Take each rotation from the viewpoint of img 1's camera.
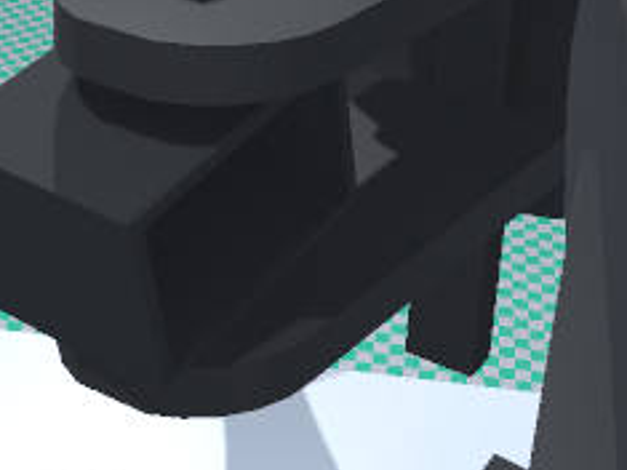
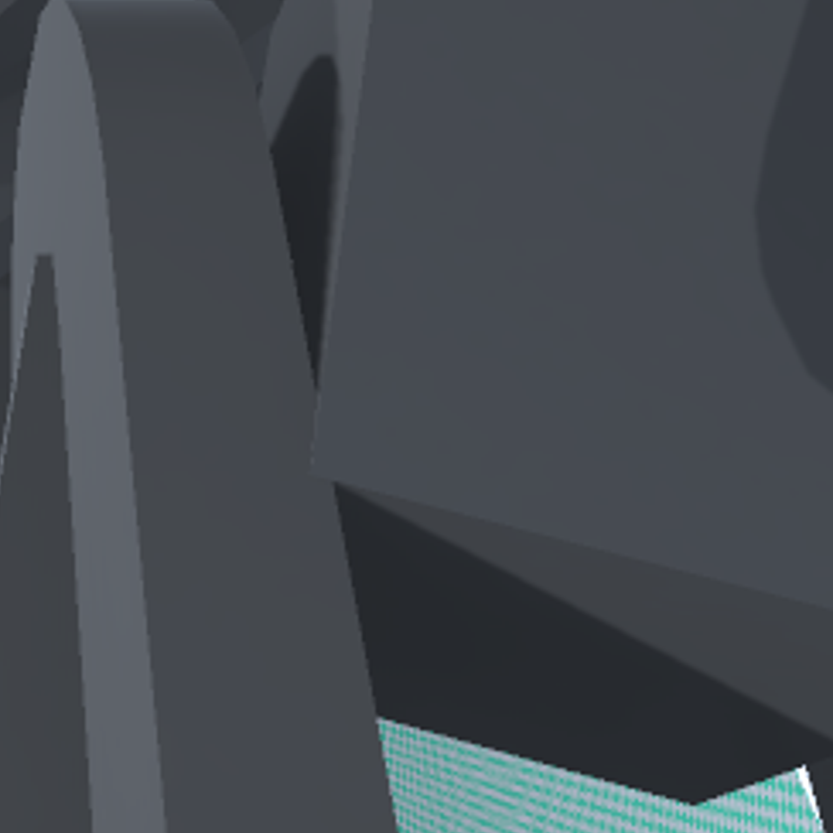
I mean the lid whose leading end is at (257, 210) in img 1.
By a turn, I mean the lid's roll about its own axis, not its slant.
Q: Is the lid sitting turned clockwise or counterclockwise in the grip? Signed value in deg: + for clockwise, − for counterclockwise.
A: -15
